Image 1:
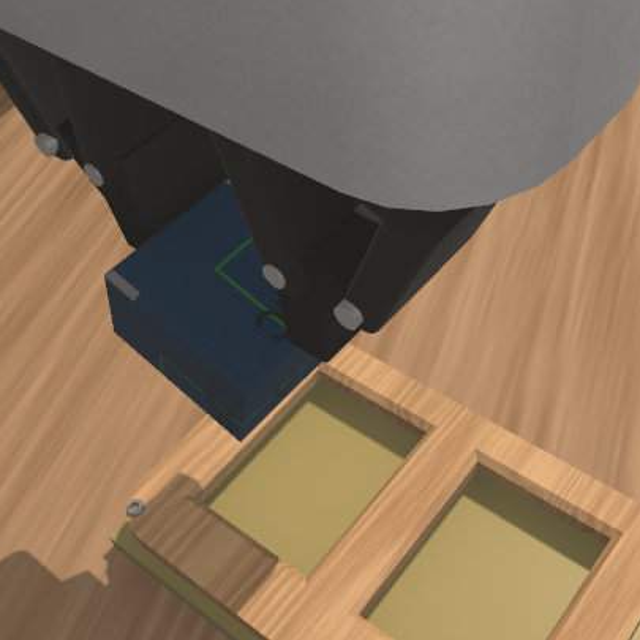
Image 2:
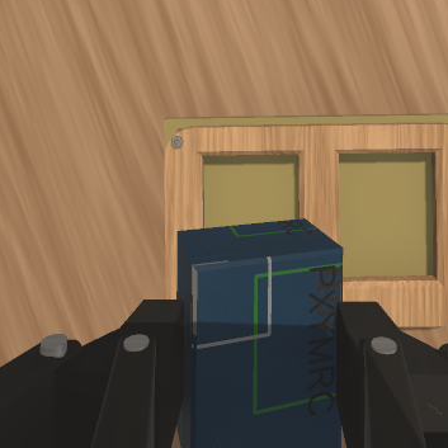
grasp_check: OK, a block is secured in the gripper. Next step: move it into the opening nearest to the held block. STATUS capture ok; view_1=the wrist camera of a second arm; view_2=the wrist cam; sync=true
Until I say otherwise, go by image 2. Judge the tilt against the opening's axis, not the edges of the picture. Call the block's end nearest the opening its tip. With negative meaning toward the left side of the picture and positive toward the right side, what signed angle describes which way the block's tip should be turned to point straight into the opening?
+18.2°
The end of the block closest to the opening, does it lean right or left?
It leans left.
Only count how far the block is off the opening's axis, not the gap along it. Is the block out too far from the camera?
Yes
